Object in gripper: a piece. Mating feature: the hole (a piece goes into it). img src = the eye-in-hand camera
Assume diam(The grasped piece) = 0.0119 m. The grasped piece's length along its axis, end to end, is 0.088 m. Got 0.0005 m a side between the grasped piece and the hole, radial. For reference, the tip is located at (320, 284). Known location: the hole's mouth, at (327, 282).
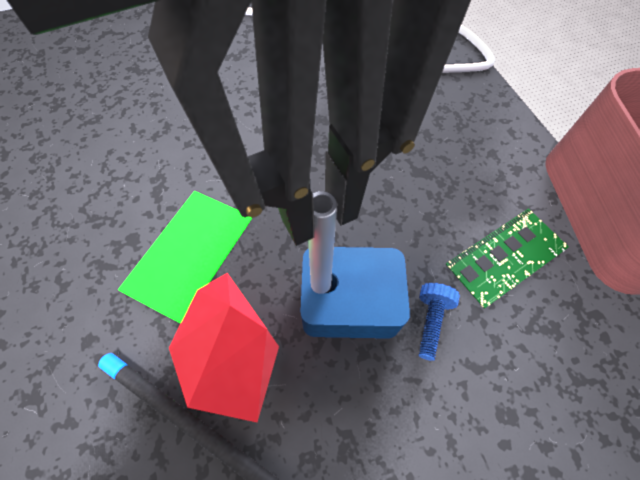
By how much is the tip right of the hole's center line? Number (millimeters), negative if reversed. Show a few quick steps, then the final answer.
Tip at (320, 284), hole at (327, 282)
Gap along the axis ≈ 1.5 mm
Pushed straight in, it lands at (320, 284)
Its miss has a component of 6.1 px left
Scale that way ≈ 1.68 px/mm
Offset = 6.1 / 1.68 = 3.6 mm
Answer: -3.6
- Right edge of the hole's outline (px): (337, 282)
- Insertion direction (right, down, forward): [0.00, 0.44, 0.90]
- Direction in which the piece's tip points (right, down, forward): [0.00, 0.44, 0.90]
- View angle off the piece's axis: 20°
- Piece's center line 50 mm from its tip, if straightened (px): (321, 247)
